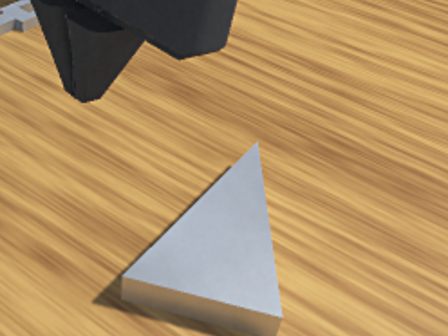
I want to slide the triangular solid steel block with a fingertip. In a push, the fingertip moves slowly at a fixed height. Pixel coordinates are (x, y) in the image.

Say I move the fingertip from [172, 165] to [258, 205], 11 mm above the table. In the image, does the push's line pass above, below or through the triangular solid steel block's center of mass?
Above it

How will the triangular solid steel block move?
It slides, and turns clockwise by about 30° (seen from above).
